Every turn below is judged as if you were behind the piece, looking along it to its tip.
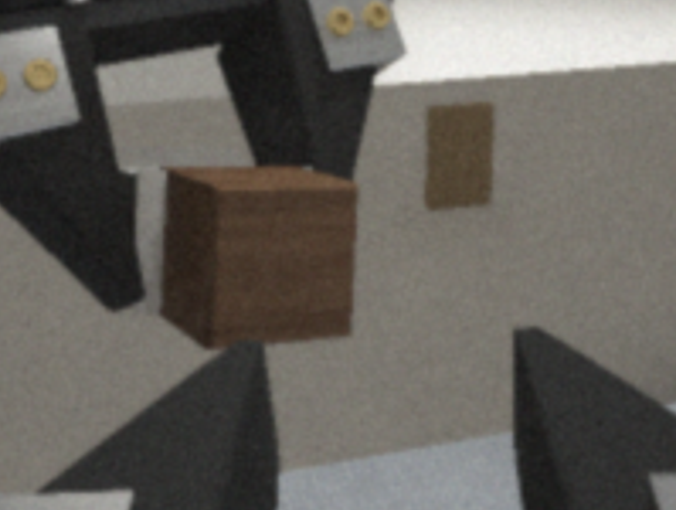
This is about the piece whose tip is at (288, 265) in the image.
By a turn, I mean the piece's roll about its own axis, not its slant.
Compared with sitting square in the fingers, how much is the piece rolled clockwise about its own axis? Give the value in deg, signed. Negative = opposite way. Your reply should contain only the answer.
-12
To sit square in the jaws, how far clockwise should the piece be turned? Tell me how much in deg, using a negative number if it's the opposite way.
12
